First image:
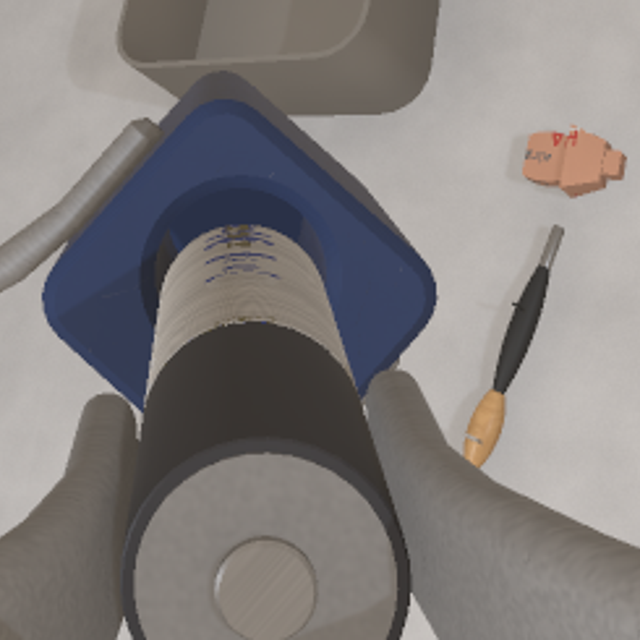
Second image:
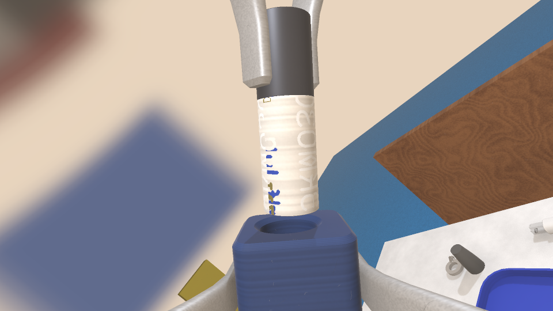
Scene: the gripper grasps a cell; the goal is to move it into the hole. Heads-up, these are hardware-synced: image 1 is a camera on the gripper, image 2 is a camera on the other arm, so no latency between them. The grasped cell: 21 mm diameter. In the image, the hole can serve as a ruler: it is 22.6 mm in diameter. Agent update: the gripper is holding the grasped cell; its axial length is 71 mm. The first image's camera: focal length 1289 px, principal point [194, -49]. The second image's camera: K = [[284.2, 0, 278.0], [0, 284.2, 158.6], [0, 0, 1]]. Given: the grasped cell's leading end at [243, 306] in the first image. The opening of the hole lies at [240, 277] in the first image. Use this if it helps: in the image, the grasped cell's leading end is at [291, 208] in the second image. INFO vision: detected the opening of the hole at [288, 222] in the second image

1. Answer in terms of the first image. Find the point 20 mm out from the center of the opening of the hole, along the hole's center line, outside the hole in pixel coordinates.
[244, 314]

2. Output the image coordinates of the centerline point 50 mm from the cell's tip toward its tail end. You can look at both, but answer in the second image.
[284, 75]

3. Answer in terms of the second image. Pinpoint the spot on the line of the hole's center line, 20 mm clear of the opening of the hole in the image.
[283, 171]

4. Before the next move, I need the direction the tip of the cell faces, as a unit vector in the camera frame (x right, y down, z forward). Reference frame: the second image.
[0.06, 0.99, 0.09]

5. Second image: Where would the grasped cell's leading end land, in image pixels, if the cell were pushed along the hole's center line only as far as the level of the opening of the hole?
[292, 223]

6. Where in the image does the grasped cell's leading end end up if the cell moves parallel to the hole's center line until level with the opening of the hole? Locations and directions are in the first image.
[242, 296]

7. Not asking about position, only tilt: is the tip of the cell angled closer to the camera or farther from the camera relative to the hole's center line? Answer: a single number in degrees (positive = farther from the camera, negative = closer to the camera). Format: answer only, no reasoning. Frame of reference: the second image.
2

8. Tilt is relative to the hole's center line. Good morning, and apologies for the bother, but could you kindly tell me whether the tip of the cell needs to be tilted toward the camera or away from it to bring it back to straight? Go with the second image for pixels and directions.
Toward

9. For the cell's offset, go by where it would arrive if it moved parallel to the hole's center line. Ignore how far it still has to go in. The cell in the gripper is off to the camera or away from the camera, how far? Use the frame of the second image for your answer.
To the camera, 1.8 mm.

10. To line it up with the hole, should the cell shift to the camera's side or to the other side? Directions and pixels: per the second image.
the other side

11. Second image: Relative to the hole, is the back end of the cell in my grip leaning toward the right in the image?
Yes

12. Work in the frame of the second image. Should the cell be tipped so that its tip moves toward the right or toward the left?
Its tip should move toward the right.

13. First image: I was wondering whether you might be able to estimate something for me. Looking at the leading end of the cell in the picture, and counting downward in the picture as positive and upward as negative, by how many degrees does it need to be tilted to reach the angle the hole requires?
+3°
